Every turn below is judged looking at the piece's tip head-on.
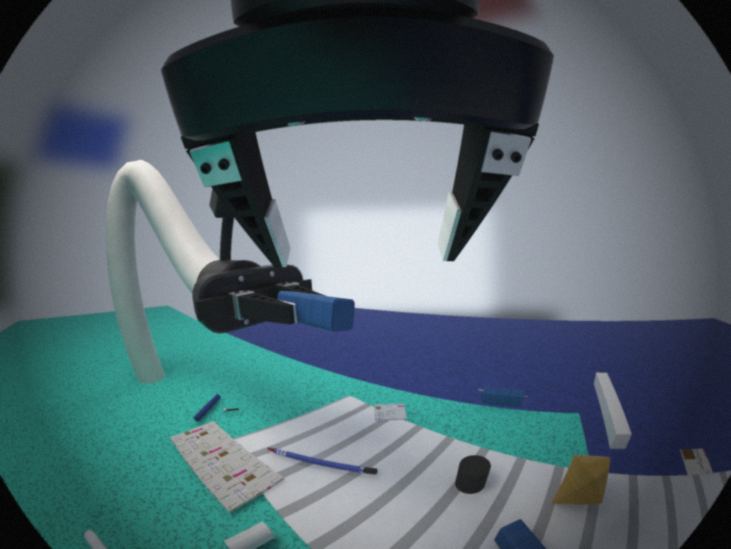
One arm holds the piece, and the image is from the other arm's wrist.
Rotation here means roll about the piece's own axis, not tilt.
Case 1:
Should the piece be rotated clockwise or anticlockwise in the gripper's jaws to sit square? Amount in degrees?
13° anticlockwise

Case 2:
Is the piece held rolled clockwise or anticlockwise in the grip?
Clockwise
